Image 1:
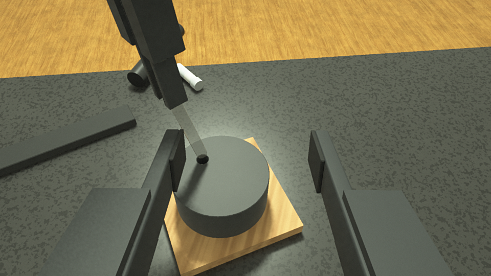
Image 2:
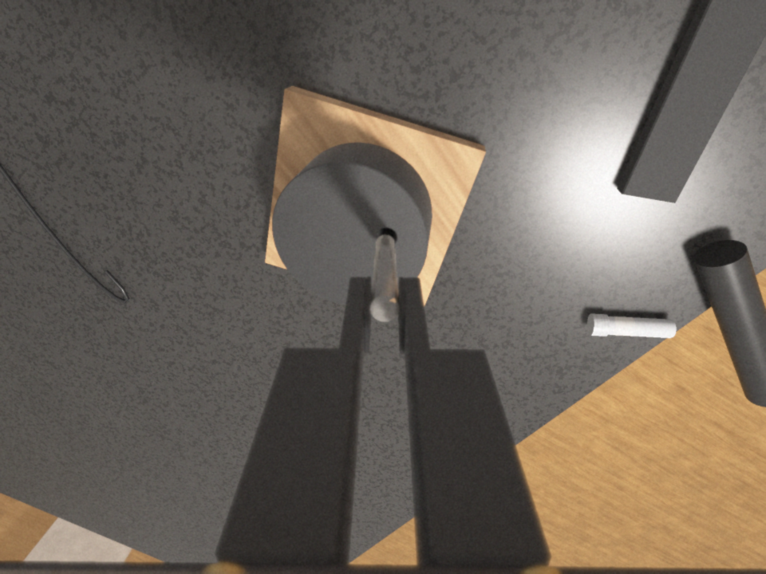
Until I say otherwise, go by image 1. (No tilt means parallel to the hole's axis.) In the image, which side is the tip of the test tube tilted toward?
Right

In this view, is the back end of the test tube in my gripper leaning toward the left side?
Yes

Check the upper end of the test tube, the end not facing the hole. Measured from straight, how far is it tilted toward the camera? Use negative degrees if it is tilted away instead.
-3°
